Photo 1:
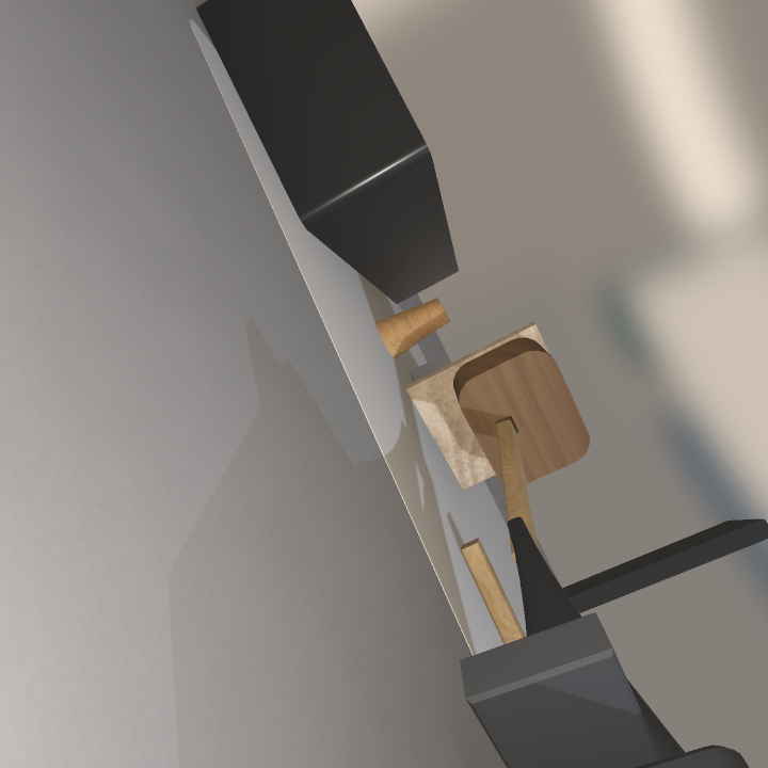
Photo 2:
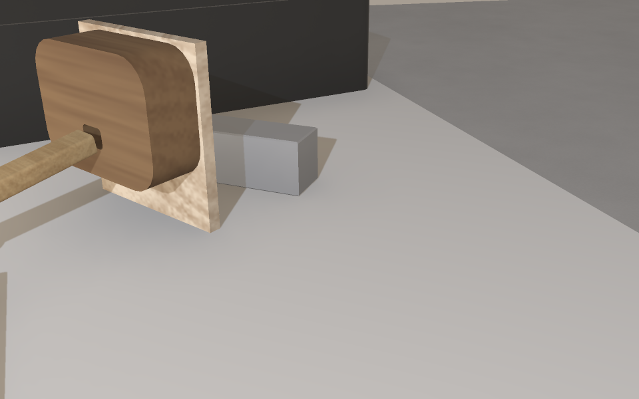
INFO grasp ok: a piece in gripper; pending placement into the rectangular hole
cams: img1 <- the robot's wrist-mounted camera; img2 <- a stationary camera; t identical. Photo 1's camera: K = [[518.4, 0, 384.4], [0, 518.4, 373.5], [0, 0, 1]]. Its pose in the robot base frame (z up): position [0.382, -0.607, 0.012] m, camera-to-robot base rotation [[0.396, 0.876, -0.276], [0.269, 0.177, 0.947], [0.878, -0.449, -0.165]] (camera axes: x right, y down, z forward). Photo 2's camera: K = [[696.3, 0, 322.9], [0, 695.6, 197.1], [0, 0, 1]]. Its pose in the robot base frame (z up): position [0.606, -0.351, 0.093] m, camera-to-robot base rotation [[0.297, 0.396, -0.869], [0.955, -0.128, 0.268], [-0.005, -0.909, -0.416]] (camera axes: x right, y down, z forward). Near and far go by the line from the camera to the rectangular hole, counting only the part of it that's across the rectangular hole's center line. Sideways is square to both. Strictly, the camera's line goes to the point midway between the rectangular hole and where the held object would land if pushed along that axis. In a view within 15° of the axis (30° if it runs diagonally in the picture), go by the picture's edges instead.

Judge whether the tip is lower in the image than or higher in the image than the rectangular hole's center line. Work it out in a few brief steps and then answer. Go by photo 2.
Tip at (87, 141), rectangular hole at (92, 136)
Gap along the axis ≈ 2.4 mm
Pushed straight in, it lands at (93, 139)
Its miss has a component of 2.6 px toward the bottom of the picture
Scale that way ≈ 2.89 px/mm
Offset = 2.6 / 2.89 = 0.9 mm
=> Lower
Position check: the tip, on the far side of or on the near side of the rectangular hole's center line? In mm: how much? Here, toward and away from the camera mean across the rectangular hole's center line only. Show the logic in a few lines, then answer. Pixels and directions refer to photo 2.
Photo 2: tip at (87, 141), rectangular hole at (92, 136)
Photo 1: tip at (506, 430), rectangular hole at (507, 427)
Let g be the gap along the axis, d the offset away from photo 2's camera, and s the offset downward in photo 2
s ≈ 0.9 mm
In photo 2 it looks 2.3 mm out along the axis: 0.86 g + 0.5 d = 2.3
In photo 1 it looks 1.1 mm out along the axis: 0.48 g - 0.81 d + 0.33 s = 1.1
Solving: g = 2.4 mm, d = 0.4 mm
=> 0.4 mm to the far side
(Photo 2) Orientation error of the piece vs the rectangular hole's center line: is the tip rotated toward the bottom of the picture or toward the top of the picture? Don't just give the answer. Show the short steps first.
Tip at (87, 141)
30 mm back along its center line: (9, 179)
If it were straight, that would be at (5, 166)
The difference has a component of 13.4 px toward the bottom of the picture
At about 3.17 px/mm, that's 13.4 / 3.17 = 4.2 mm
Its back end leans asin(4.2 / 30) = 8° that way, so its tip points toward the top of the picture
=> Up
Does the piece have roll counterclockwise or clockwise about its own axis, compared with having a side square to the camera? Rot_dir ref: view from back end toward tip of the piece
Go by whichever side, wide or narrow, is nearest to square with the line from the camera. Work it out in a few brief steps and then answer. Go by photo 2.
Across its tip, its midline runs from (84, 132) to (89, 150)
Square to the camera, that would run from (81, 132) to (92, 150)
So it's rolled about 29° clockwise
=> Clockwise
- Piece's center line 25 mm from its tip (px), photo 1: (511, 460)
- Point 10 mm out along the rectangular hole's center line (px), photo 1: (512, 437)
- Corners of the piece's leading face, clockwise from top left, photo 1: (494, 424), (510, 418), (517, 436), (502, 441)
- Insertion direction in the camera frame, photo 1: [0.00, -0.34, 0.94]
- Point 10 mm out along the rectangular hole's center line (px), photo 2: (67, 144)
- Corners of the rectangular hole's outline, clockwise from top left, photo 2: (82, 123), (100, 129), (103, 150), (85, 144)
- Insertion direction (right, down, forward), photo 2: [0.62, -0.33, 0.71]
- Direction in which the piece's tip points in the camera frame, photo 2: [0.61, -0.46, 0.64]
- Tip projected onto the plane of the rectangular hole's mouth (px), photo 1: (505, 428)
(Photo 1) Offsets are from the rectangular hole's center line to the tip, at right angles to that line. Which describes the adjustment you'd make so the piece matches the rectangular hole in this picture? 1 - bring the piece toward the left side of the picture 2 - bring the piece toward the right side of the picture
2
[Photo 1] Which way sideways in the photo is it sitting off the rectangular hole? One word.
left
